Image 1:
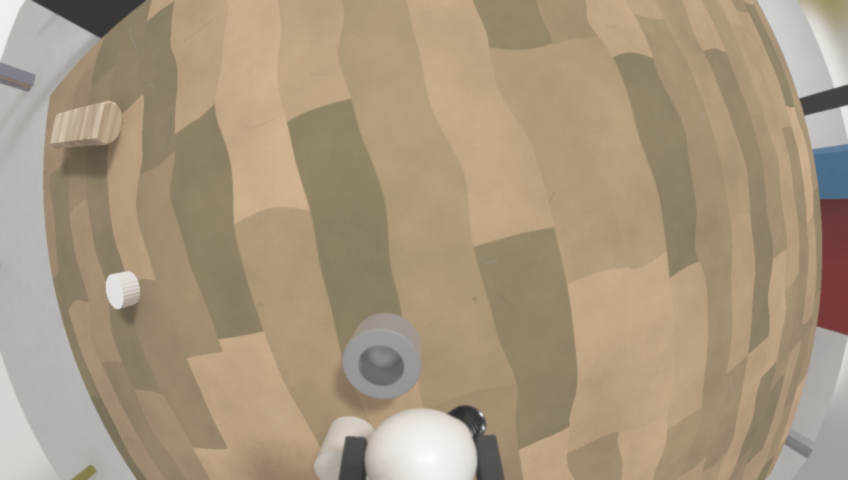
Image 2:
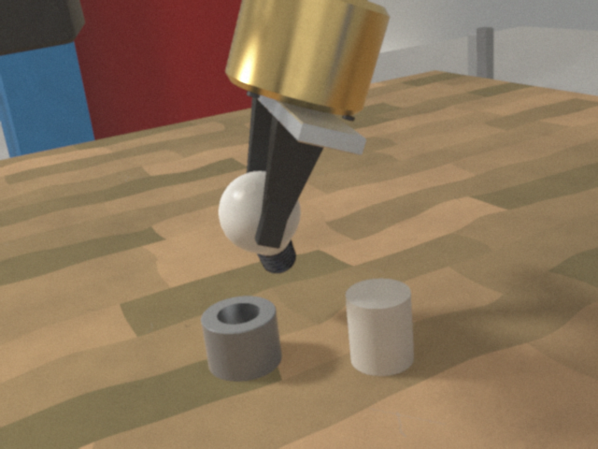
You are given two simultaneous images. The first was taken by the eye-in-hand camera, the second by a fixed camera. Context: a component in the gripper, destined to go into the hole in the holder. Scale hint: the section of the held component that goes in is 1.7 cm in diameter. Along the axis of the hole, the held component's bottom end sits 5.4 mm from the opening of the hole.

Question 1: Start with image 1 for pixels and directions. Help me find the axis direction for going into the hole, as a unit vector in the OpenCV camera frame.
[-0.02, -0.05, 1.00]
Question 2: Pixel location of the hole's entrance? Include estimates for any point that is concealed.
[381, 366]
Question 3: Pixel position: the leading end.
[467, 423]
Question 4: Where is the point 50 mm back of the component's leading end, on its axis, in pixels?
[397, 476]
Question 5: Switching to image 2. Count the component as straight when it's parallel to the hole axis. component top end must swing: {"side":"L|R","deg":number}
{"side":"R","deg":10}
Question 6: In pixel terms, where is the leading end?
[279, 258]
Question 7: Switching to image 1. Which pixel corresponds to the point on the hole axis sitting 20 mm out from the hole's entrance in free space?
[374, 391]
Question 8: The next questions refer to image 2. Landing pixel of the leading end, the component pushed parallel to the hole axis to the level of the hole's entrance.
[280, 269]
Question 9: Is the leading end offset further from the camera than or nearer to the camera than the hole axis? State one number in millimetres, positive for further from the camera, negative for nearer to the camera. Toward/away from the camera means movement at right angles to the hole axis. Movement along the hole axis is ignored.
36.8
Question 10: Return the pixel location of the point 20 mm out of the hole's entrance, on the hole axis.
[231, 269]
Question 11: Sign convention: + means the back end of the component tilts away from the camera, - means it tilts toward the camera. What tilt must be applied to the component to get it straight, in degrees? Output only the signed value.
+33
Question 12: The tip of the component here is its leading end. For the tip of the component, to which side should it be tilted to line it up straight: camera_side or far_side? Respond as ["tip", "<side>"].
["tip", "camera_side"]
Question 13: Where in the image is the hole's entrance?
[238, 313]
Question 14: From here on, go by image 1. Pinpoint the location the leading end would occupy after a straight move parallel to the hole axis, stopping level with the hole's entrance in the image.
[465, 415]
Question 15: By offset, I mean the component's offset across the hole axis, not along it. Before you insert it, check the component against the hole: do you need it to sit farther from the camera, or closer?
Closer
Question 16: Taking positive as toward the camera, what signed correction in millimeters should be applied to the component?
+25.7 mm
